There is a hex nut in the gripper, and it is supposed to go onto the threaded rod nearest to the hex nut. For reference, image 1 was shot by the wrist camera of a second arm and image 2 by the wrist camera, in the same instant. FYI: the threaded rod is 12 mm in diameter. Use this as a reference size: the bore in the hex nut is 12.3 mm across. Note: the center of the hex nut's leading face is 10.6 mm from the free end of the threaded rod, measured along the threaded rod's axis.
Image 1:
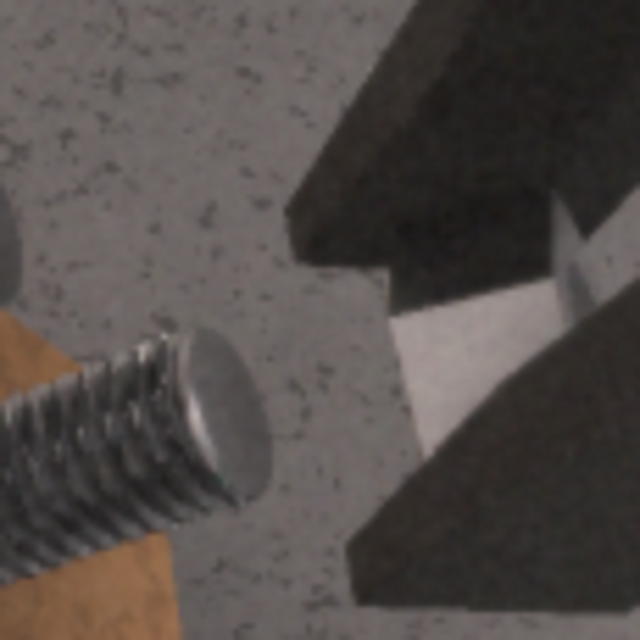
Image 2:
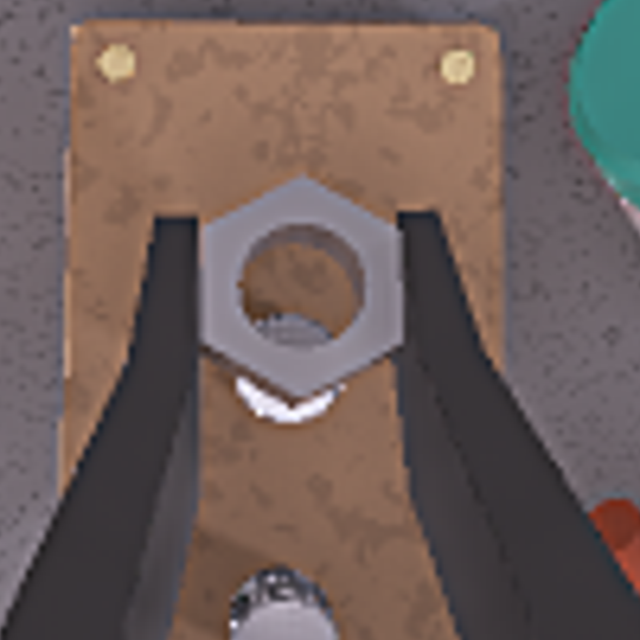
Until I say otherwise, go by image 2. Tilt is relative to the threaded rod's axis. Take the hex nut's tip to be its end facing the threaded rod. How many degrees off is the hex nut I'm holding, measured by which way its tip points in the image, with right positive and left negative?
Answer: -2°
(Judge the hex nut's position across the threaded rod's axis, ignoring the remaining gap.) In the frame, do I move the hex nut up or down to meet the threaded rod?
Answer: down
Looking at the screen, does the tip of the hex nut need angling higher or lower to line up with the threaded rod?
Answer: Higher
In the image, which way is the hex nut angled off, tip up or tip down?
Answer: Tip down
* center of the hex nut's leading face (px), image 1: (434, 396)
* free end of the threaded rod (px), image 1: (232, 409)
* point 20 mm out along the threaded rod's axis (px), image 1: (528, 301)
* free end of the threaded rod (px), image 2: (289, 369)
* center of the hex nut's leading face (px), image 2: (294, 303)
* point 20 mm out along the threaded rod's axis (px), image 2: (296, 374)
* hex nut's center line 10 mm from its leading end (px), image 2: (302, 285)
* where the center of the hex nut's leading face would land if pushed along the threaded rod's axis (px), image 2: (291, 304)
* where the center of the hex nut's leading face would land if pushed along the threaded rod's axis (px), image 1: (284, 449)
